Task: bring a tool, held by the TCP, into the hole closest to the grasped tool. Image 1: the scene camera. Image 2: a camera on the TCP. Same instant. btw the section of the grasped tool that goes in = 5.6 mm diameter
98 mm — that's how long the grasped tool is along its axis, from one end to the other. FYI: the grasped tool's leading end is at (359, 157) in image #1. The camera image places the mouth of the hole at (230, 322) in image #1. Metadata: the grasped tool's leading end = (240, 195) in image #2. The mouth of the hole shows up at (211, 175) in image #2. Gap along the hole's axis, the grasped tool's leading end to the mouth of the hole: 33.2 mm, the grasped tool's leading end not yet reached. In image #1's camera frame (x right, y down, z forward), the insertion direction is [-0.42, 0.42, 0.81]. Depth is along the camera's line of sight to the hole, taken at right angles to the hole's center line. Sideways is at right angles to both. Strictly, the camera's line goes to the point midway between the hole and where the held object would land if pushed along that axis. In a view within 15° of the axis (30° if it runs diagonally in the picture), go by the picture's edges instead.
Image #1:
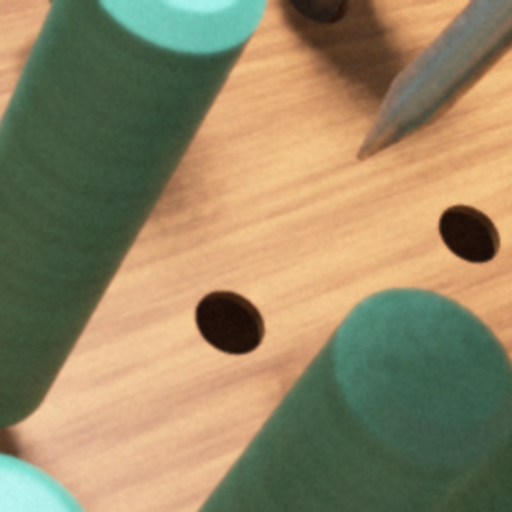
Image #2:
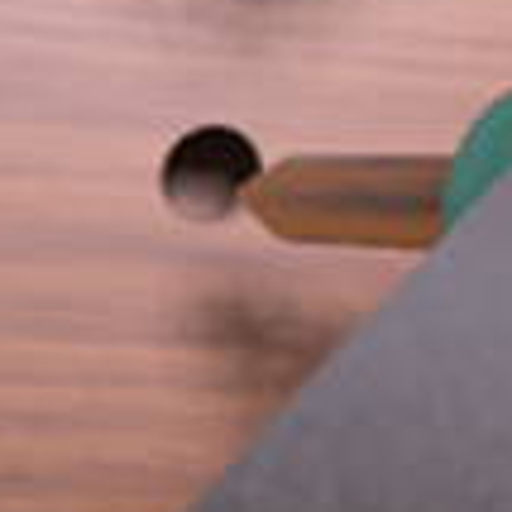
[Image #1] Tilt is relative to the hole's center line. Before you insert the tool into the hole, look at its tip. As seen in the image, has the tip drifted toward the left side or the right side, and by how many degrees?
The left side, 9 degrees

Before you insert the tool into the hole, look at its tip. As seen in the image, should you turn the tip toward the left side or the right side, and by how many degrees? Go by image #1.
The right side, 9 degrees

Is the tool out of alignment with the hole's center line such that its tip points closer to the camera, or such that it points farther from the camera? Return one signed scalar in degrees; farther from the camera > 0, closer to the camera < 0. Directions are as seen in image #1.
-20

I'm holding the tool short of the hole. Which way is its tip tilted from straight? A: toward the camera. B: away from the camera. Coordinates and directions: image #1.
A

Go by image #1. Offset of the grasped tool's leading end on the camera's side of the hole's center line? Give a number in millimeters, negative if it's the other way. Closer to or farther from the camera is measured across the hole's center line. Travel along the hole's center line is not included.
0
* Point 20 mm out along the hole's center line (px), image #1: (298, 221)
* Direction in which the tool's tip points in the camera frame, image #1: [-0.65, 0.54, 0.54]
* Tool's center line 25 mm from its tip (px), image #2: (429, 202)
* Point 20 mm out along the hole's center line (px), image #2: (227, 174)
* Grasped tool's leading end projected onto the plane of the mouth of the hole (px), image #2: (212, 193)
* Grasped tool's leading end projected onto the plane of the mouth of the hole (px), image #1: (238, 332)

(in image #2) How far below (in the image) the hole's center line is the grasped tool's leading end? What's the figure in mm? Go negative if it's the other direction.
1

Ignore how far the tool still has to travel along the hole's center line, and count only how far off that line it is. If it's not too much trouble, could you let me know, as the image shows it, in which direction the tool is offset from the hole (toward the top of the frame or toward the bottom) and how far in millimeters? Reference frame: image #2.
Toward the bottom of the frame, 1 mm
